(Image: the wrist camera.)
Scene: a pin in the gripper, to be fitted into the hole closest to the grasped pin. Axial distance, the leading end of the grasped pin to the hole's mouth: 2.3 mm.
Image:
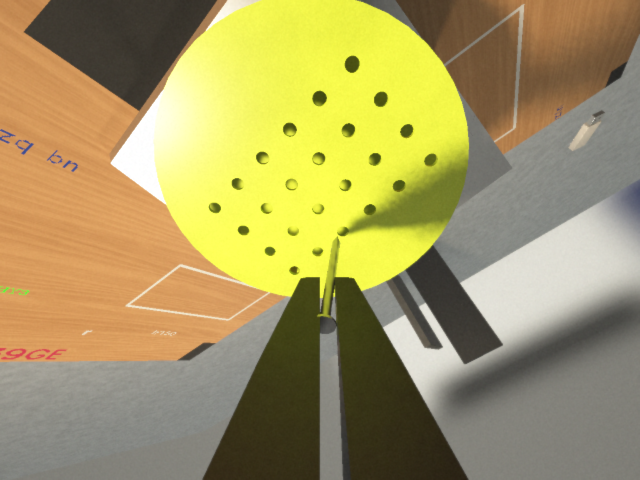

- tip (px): (337,236)
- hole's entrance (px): (342,231)
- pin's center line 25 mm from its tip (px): (332,266)
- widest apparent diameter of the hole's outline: 12 px
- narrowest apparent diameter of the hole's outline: 10 px
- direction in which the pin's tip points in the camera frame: [0.12, -0.53, 0.84]
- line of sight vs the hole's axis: 31°
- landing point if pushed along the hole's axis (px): (337,234)
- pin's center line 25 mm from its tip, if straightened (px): (339,267)
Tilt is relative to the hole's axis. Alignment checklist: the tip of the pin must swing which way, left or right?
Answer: left
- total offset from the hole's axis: 3.2 mm
